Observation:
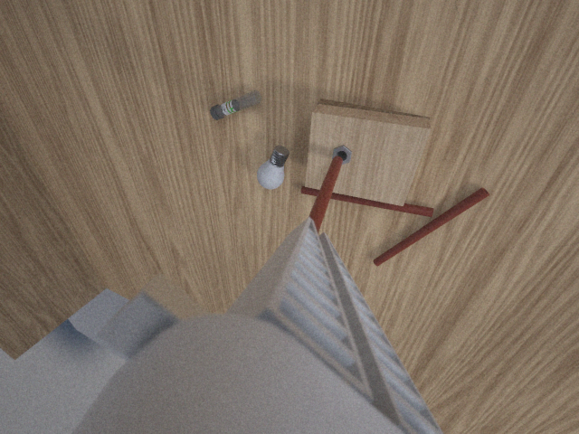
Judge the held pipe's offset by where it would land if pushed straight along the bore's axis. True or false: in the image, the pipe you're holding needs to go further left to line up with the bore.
False
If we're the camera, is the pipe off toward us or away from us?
away from us
